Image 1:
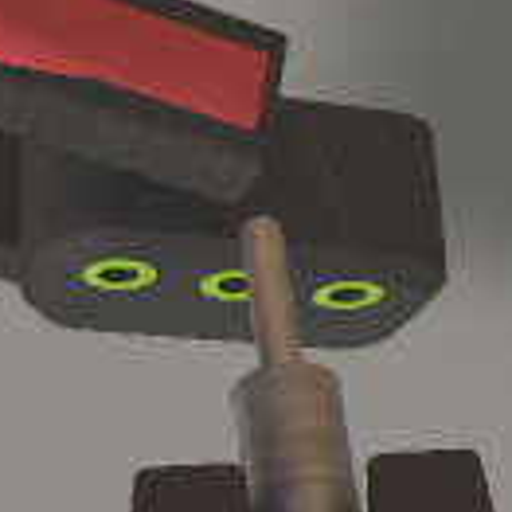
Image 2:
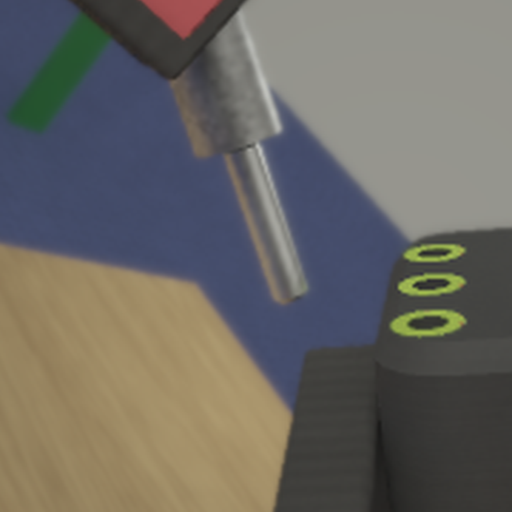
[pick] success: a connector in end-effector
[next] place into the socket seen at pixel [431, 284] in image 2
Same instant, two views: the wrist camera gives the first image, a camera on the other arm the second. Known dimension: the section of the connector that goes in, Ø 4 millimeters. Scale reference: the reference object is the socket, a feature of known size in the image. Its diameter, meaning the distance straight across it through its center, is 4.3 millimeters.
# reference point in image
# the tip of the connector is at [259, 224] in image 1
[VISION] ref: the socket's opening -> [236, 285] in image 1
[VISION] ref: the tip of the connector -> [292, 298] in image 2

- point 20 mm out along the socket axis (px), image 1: [245, 470]
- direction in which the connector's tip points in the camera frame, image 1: [-0.10, -0.85, 0.51]
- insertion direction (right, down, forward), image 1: [-0.04, -0.94, 0.34]
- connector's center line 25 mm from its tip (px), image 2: [217, 79]
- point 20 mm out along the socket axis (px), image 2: [415, 106]
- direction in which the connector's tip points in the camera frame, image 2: [0.29, 0.92, 0.25]
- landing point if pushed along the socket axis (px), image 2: [293, 302]
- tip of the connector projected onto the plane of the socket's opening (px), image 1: [259, 220]
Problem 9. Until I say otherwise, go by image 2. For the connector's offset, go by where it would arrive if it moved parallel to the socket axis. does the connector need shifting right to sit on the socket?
yes
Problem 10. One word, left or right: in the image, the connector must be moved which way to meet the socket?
right
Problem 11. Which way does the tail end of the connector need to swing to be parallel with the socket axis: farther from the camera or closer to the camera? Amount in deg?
closer, 2 degrees
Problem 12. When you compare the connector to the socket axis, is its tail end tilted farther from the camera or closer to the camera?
farther
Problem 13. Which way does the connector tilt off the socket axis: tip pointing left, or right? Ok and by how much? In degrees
right, 11 degrees
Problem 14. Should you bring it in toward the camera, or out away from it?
Out away from it
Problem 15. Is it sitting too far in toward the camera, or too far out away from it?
Too far in toward the camera
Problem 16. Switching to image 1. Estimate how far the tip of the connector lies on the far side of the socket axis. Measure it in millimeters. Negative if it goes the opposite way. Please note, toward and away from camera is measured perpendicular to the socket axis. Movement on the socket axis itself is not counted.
-15.3
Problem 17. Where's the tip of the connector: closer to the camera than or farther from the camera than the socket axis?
closer
